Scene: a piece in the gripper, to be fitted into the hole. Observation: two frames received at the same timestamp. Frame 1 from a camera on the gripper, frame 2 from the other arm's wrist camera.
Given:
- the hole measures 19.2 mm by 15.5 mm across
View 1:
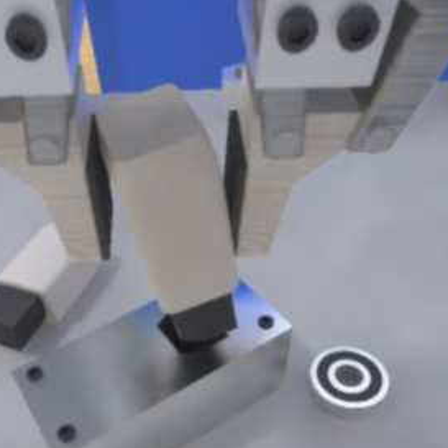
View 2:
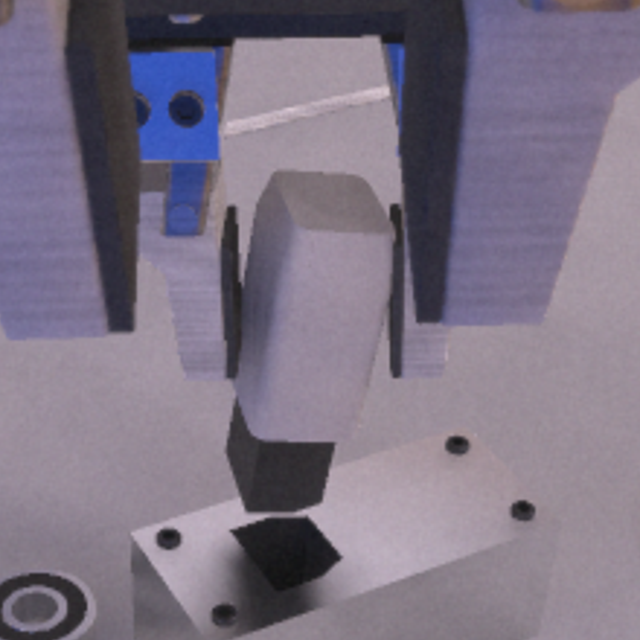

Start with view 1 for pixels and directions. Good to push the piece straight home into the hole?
No. Tilt the piece's tail end 8° to the right and 4° away from the viewer, pivoting on its lower end. Twist it 16° anticlockwise, as seen from its tail end. Move the piece 3 mm to the left and 5 mm away from the viewer. Then slide it straight in.
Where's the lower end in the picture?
(200, 313)
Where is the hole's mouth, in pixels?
(189, 328)
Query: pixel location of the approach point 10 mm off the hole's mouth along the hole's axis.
(187, 304)
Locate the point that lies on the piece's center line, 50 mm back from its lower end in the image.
(155, 152)
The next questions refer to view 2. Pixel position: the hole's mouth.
(289, 548)
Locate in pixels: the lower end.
(274, 482)
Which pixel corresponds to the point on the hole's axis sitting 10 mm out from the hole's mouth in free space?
(291, 507)
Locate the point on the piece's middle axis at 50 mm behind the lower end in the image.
(324, 238)
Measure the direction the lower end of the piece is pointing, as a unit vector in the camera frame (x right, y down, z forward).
[-0.17, 0.76, 0.63]
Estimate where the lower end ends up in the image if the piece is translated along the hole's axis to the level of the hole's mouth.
(272, 529)
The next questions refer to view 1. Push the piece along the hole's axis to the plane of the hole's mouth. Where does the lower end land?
(201, 340)
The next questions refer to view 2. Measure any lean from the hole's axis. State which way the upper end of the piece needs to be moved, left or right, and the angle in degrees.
Left, 8 degrees
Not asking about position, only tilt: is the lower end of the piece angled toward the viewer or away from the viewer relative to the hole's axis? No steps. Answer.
toward
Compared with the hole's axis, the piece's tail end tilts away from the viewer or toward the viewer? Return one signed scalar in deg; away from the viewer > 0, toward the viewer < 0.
+4
